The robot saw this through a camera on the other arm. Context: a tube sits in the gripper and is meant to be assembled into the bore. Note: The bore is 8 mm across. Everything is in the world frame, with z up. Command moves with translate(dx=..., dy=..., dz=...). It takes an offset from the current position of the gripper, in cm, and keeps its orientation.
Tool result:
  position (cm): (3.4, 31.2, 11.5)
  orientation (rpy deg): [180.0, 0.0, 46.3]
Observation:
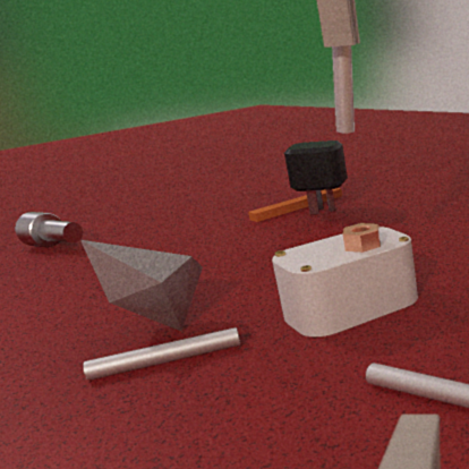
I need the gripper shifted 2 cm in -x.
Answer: translate(dx=-2.0, dy=0.0, dz=0.0)
